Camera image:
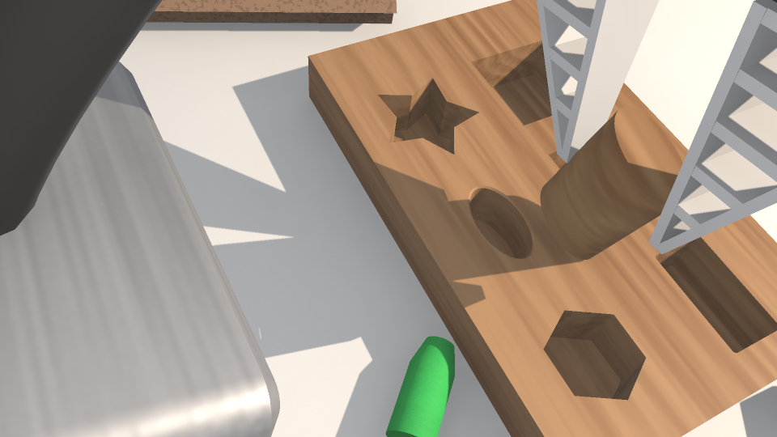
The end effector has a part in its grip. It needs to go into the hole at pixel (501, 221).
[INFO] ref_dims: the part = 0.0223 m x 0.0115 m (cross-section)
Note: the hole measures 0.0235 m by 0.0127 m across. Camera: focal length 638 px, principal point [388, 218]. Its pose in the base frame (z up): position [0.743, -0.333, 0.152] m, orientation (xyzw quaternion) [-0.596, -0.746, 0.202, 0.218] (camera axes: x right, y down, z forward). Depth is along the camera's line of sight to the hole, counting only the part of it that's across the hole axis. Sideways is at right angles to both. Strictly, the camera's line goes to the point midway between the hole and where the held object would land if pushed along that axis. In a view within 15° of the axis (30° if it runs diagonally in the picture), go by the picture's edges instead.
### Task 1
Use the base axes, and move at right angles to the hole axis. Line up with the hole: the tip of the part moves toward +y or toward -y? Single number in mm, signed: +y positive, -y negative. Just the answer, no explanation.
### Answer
-16
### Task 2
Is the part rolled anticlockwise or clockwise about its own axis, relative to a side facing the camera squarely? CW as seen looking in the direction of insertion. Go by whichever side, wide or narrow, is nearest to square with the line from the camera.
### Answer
Clockwise
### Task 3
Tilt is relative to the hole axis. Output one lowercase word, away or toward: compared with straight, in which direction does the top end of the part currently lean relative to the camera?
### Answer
toward
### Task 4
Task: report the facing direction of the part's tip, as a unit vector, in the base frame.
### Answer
[-0.22, -0.12, -0.97]
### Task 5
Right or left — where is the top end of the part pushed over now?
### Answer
It is pushed over to the right.
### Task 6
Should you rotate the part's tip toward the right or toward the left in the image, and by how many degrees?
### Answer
Toward the right, 10°
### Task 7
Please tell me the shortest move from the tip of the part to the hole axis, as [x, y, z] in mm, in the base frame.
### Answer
[1.7, -16.4, 0.0]
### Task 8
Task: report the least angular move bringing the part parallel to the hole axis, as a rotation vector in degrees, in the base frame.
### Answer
[7, -13, 0]
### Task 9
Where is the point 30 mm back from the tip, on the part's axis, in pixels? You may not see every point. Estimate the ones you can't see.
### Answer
[626, 173]
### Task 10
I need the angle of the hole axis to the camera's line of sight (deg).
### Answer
37°
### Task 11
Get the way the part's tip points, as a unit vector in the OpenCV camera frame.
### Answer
[-0.15, 0.34, 0.93]
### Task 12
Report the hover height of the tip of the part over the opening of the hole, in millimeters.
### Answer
4 mm
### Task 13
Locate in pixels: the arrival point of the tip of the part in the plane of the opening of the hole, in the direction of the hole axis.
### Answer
[563, 228]
